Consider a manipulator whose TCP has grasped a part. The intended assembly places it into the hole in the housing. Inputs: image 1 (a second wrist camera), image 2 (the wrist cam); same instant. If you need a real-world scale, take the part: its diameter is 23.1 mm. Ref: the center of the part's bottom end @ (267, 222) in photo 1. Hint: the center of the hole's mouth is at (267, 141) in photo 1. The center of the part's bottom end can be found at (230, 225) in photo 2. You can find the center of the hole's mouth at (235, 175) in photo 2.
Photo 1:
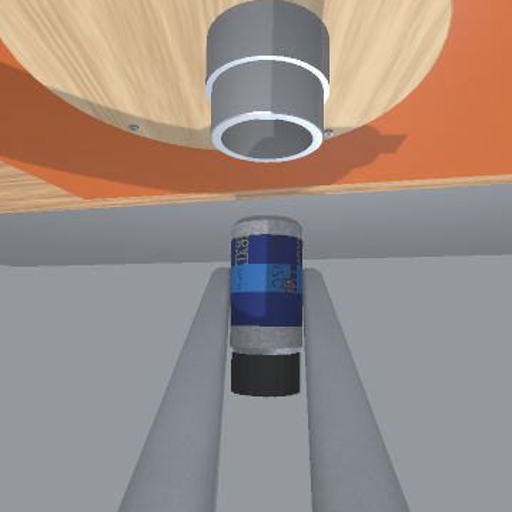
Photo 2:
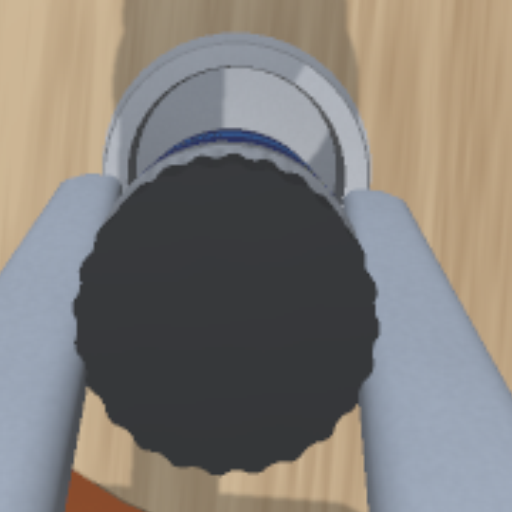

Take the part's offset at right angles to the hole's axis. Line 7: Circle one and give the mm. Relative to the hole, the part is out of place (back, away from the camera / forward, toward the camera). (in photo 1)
Forward, toward the camera, 4 mm
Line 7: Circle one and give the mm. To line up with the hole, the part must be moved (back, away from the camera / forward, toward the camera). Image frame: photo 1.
Back, away from the camera, 4 mm
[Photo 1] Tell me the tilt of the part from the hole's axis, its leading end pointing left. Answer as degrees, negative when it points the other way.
0
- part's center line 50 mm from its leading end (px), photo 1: (265, 377)
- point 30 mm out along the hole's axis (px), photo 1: (266, 227)
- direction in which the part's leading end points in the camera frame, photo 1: [0.01, -1.00, 0.08]
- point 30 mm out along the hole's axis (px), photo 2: (234, 195)
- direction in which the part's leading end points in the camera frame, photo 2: [0.06, 0.07, 1.00]
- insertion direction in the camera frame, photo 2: [0.06, 0.07, 1.00]
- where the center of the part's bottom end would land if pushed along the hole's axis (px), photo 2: (232, 200)
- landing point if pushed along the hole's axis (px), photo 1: (267, 136)
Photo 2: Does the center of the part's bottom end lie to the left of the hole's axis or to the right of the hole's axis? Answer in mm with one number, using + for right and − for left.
0
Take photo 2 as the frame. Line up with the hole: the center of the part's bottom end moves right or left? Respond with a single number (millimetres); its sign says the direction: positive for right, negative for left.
0
